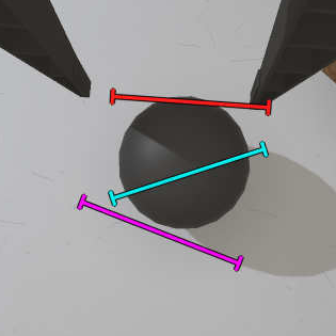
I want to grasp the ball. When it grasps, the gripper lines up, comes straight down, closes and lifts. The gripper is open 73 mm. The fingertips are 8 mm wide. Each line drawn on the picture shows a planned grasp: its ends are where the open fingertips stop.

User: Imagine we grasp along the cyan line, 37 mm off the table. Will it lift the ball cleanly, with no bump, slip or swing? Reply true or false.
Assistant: true
